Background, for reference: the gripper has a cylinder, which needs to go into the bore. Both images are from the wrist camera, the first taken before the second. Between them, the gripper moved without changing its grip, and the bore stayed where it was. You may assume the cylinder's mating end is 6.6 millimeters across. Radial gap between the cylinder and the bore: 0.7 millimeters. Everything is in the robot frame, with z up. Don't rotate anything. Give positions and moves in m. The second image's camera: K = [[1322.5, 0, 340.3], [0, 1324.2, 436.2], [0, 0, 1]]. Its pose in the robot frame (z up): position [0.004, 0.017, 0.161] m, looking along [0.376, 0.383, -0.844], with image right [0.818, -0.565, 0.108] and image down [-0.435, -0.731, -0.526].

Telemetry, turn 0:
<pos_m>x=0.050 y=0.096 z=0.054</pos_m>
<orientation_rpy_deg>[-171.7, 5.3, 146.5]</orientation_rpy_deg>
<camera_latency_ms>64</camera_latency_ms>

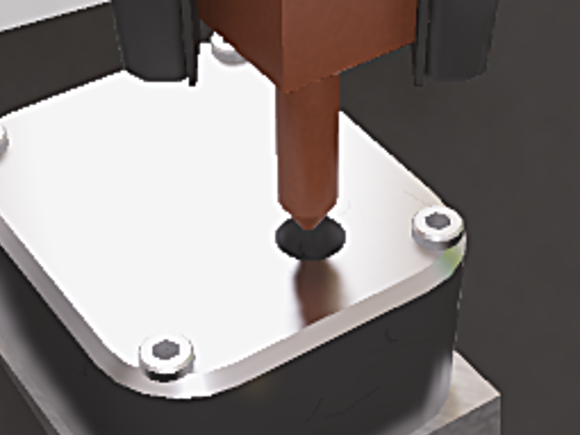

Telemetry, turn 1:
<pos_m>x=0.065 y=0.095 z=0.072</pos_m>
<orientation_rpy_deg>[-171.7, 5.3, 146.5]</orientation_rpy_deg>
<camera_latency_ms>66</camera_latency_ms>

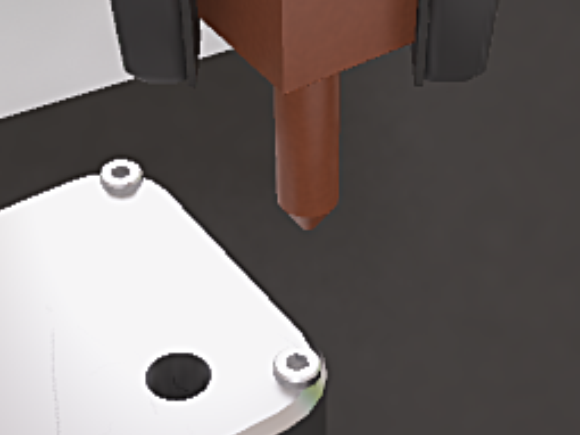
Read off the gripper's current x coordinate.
0.065
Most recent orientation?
[-171.7, 5.3, 146.5]
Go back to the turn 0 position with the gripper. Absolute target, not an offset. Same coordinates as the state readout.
x=0.050 y=0.096 z=0.054
